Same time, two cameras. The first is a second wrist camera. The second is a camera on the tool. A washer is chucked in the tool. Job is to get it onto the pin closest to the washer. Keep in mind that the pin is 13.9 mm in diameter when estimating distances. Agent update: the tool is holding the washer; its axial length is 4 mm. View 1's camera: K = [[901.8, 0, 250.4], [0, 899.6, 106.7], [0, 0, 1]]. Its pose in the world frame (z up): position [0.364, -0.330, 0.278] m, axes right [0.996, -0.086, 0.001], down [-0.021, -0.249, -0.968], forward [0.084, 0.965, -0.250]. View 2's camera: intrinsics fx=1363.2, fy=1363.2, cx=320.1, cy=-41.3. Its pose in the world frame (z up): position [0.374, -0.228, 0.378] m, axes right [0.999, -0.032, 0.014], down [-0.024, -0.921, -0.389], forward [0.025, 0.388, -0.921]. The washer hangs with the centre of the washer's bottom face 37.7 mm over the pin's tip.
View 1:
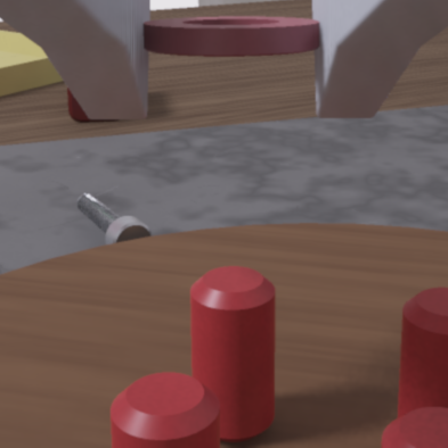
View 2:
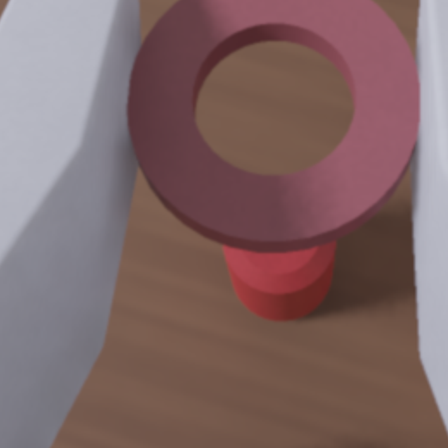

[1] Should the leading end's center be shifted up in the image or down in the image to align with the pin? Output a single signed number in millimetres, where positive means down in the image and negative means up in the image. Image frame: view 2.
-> 3.7

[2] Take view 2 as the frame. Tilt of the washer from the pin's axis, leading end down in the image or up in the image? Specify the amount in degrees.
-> Down, 5°

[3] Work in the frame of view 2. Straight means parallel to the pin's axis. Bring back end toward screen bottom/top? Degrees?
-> Toward screen bottom, 5°
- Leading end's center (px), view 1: (231,47)
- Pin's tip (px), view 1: (232,278)
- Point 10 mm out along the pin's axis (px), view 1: (232,221)
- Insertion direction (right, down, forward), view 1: [0.00, 0.97, 0.25]
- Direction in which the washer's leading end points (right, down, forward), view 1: [0.01, 0.99, 0.16]
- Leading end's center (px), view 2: (275,113)
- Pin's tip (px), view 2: (279,232)
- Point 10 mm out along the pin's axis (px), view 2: (277,214)
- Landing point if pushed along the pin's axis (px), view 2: (280,201)
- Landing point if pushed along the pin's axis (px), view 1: (232,269)
